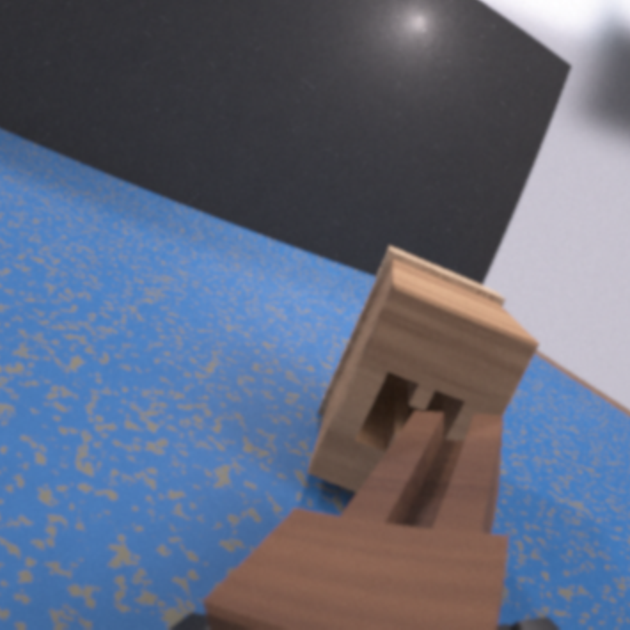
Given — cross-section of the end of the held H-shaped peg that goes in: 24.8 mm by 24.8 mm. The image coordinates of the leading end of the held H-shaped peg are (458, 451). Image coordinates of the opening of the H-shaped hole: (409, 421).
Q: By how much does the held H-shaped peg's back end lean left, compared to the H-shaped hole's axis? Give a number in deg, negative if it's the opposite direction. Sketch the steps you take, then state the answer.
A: Tip at (458, 451)
50 mm back along its center line: (419, 550)
If it were straight, that would be at (486, 562)
The difference has a component of 64.6 px left
At about 5.1 px/mm, that's 64.6 / 5.1 = 12.7 mm
Its back end leans asin(12.7 / 50) = 15° that way, so its tip points right
So: 15
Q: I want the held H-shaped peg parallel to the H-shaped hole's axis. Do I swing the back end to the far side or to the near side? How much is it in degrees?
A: 6° to the far side
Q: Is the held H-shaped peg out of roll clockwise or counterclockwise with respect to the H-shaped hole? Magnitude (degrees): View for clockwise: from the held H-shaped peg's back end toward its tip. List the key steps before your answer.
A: Across its tip, its midline runs from (419, 448) to (497, 453)
Matched to the H-shaped hole, that would run from (423, 434) to (492, 467)
So it's rolled about 25° counterclockwise
So: 25° counterclockwise
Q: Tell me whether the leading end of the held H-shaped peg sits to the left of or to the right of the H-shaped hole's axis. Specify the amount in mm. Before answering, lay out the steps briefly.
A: Tip at (458, 451), H-shaped hole at (409, 421)
Gap along the axis ≈ 25.3 mm
Pushed straight in, it lands at (448, 416)
Its miss has a component of 39.6 px right
Scale that way ≈ 3.03 px/mm
Offset = 39.6 / 3.03 = 13.1 mm
So: 13.1 mm right
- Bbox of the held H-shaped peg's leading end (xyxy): [419, 414, 499, 486]
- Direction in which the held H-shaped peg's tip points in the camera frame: [0.28, 0.04, 0.96]
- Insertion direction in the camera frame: [0.02, -0.01, 1.00]
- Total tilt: 16°
